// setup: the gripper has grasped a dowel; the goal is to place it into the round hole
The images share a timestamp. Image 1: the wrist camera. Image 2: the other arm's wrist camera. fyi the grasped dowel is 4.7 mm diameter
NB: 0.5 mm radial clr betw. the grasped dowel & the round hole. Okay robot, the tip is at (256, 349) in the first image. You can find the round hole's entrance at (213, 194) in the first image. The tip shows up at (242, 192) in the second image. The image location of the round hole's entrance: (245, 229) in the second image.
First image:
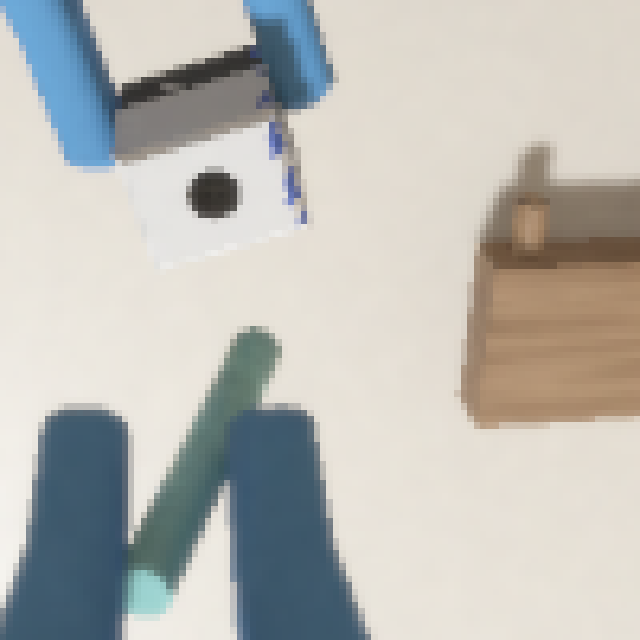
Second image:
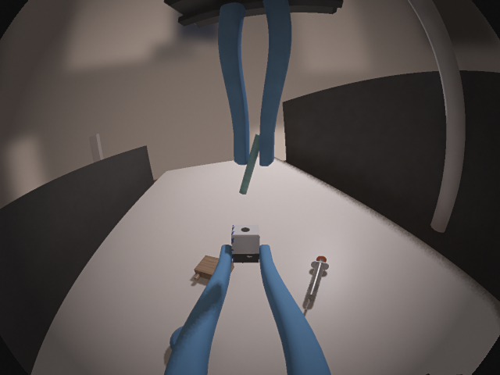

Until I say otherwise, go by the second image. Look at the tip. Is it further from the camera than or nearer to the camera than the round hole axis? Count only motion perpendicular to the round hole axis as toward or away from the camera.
further
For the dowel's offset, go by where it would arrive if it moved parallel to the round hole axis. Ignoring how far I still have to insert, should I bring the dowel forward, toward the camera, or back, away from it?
I should bring it forward.
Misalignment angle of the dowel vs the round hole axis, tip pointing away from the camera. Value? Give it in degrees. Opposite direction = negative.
+6
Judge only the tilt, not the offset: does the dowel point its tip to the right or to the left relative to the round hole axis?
left
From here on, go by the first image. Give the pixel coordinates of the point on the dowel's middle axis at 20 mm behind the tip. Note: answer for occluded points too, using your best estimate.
(200, 468)
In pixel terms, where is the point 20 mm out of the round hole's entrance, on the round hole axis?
(219, 285)
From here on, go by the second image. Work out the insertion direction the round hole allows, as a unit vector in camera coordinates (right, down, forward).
[-0.01, 0.96, 0.29]
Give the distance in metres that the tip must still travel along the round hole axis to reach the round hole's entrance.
0.023 m
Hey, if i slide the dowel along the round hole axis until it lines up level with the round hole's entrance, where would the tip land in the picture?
(243, 225)
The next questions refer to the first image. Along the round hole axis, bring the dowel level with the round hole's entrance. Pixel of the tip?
(245, 240)
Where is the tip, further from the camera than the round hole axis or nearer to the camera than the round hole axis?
further
